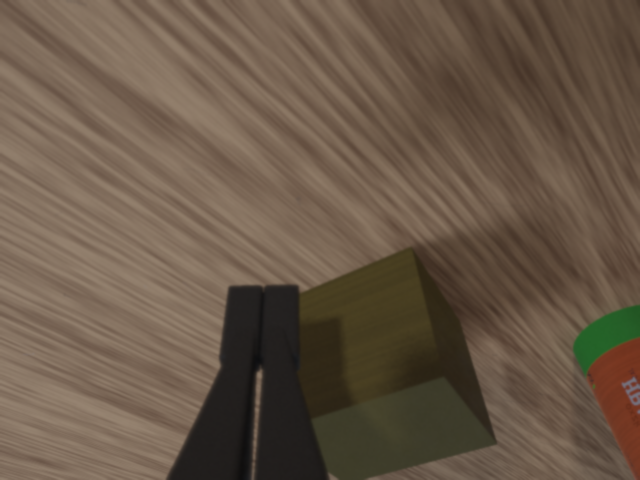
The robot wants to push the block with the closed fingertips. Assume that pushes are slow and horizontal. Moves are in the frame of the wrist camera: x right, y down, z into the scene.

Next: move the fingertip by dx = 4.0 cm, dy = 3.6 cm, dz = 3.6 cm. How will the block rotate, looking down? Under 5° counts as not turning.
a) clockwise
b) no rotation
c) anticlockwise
a
